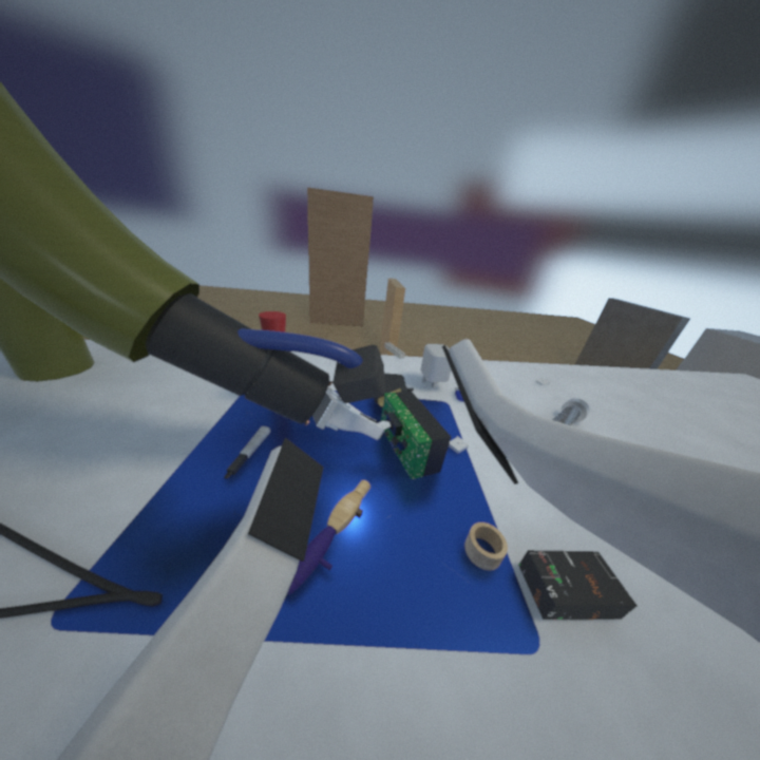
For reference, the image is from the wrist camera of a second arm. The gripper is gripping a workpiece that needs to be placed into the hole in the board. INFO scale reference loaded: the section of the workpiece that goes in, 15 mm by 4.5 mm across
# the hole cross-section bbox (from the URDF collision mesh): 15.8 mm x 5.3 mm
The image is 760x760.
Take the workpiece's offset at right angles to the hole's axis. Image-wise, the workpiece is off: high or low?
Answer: High
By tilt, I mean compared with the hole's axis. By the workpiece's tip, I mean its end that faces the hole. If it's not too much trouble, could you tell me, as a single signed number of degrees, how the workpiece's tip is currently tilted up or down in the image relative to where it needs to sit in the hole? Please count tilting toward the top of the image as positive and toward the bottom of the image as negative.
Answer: +15°
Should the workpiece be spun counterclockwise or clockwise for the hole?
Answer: Clockwise
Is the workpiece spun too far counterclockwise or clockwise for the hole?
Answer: Counterclockwise
